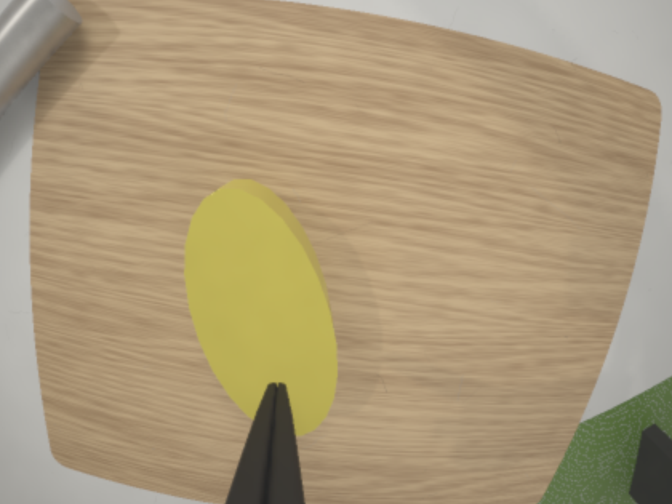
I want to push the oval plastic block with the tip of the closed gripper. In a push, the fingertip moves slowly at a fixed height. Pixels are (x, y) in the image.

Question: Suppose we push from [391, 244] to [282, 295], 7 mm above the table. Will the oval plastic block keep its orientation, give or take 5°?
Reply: Yes.

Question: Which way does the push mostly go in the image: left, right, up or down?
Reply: left
